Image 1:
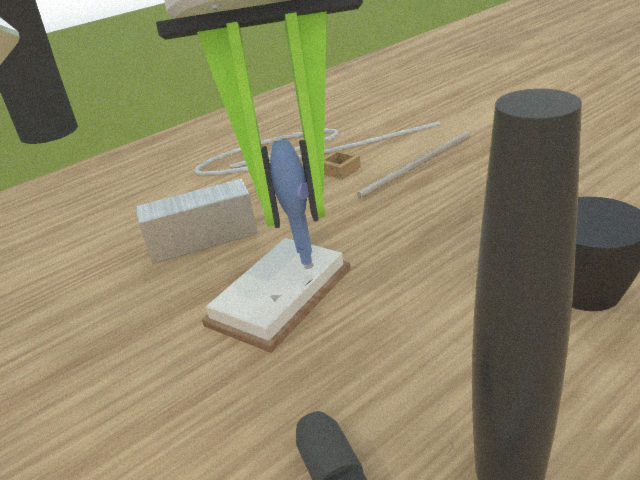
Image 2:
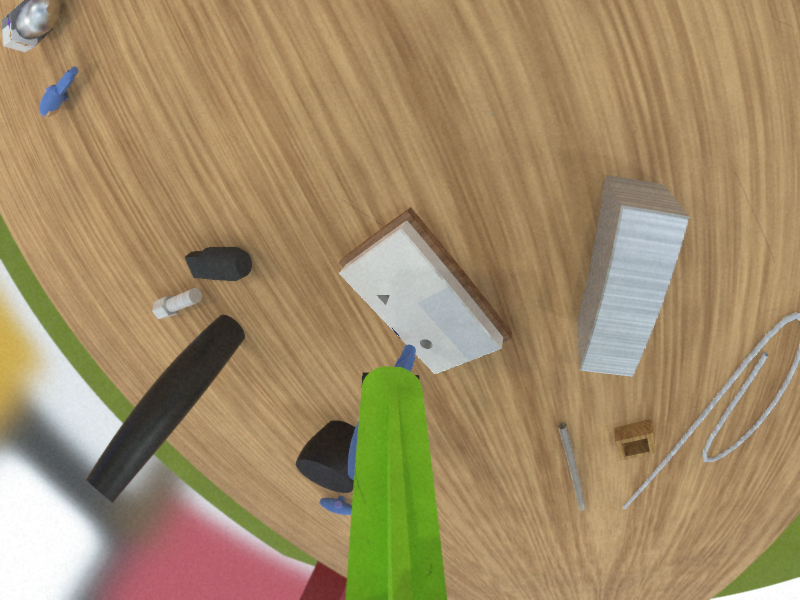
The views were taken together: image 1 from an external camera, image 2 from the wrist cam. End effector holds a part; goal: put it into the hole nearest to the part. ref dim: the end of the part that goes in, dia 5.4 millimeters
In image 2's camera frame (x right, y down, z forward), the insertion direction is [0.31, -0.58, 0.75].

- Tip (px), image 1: (306, 262)
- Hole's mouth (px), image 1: (308, 265)
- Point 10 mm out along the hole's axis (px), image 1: (305, 249)
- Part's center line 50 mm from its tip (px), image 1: (286, 168)
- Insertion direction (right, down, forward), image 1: [0.12, 0.83, 0.54]
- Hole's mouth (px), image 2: (426, 344)
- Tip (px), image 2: (410, 349)
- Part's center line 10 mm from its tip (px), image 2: (403, 365)
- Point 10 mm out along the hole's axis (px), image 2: (419, 360)
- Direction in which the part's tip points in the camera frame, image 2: [0.27, -0.56, 0.78]
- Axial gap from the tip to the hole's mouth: 6 mm
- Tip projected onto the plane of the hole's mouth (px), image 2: (414, 339)
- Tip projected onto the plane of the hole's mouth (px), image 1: (308, 272)
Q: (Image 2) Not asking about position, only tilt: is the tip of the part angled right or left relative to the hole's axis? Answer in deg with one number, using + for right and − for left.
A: -2
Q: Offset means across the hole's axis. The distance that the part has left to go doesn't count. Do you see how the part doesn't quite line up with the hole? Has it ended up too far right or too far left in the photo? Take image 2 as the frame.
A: It's ended up too far left.
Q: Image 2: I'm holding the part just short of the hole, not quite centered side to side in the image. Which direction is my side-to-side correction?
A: Rightward.
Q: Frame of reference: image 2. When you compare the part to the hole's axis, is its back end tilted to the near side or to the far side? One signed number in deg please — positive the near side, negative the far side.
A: 3
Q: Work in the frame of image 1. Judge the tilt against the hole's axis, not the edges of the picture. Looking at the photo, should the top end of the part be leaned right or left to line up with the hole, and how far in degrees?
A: Right, 2°
